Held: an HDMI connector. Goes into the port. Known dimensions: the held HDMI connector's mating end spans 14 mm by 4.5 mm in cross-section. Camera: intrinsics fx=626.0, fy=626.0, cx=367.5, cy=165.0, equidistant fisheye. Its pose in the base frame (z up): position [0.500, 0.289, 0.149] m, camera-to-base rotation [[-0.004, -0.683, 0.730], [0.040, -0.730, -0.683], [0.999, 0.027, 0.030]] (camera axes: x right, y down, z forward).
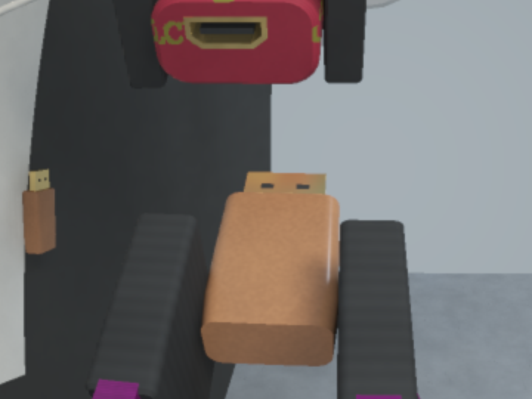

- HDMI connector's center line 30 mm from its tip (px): (272, 305)

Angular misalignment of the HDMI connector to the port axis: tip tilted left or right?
Right

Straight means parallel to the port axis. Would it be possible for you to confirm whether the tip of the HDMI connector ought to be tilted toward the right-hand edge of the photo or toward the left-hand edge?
It ought to be tilted toward the left-hand edge.

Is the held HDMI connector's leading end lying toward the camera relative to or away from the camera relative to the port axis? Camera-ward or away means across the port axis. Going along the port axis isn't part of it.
Away

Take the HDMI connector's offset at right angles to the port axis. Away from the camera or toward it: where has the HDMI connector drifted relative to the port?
Away from it
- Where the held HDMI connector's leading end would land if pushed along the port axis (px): (298, 89)

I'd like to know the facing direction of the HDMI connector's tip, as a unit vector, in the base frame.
[0.99, -0.15, -0.02]

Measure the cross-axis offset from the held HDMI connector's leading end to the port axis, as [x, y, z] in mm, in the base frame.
[-0.2, 14.1, -14.3]

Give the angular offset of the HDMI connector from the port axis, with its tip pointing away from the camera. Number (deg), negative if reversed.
8.2

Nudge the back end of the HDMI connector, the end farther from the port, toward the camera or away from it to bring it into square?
Away from it
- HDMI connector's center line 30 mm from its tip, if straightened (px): (273, 324)

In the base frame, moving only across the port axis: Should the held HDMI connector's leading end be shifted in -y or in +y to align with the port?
+y
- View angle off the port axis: 32.8 deg
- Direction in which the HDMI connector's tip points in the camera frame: [-0.03, -0.57, 0.82]
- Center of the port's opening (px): (225, 33)
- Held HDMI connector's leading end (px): (287, 182)
